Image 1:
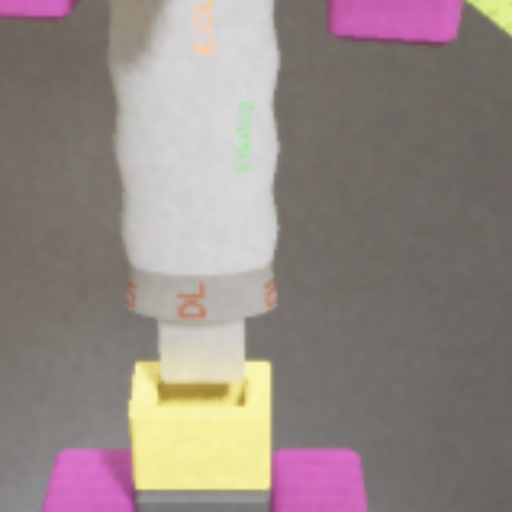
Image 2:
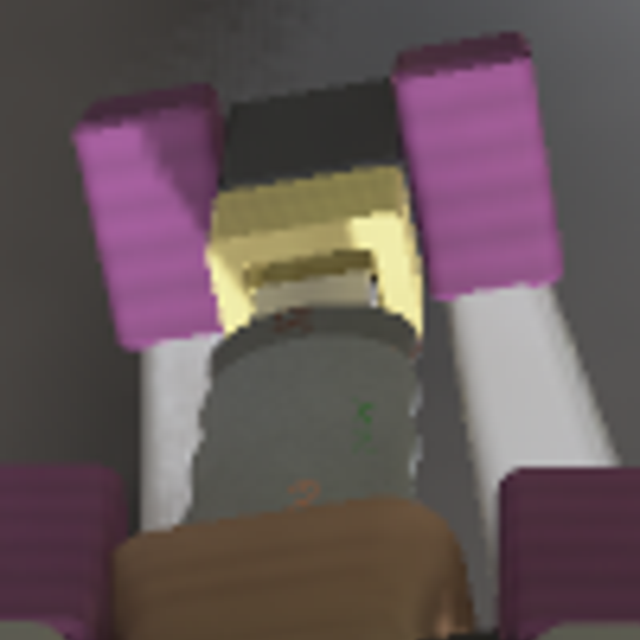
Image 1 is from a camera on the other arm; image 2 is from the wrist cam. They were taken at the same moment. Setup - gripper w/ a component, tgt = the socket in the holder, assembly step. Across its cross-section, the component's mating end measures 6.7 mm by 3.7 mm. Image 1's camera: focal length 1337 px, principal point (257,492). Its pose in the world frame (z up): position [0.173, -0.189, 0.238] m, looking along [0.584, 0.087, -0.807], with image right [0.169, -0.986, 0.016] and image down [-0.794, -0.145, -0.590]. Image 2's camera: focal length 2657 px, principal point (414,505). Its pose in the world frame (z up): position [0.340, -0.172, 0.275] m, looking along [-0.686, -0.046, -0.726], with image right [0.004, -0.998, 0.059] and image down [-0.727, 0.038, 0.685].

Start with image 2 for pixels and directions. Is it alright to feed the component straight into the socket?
Yes. It's lined up and straight, so push it straight in.
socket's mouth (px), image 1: (201,389)
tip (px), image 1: (203,369)
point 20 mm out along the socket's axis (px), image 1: (194,164)
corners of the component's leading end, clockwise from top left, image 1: (163,357), (245,357), (244,382), (161,382)
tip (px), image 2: (318,306)
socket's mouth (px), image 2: (315,293)
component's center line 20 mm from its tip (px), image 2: (303,467)
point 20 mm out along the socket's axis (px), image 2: (302,453)
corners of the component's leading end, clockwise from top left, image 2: (254,286), (370,267), (381,327), (267,344)
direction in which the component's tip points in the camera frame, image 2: [0.01, -0.47, 0.88]
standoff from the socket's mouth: 0.0020 m
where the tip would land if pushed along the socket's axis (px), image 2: (319,292)
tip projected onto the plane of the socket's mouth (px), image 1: (204,389)
